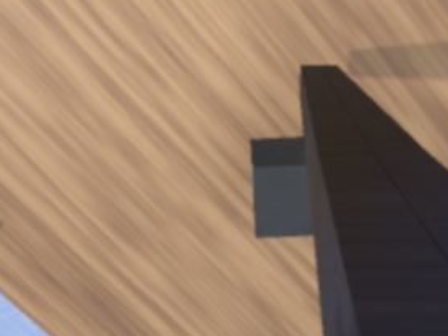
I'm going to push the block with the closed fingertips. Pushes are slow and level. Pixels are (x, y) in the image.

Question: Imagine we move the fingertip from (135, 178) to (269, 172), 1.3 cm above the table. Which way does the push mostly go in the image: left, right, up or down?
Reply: right

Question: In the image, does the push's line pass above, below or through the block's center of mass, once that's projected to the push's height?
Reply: Above it

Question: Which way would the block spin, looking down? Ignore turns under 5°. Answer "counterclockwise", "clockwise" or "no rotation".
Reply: clockwise
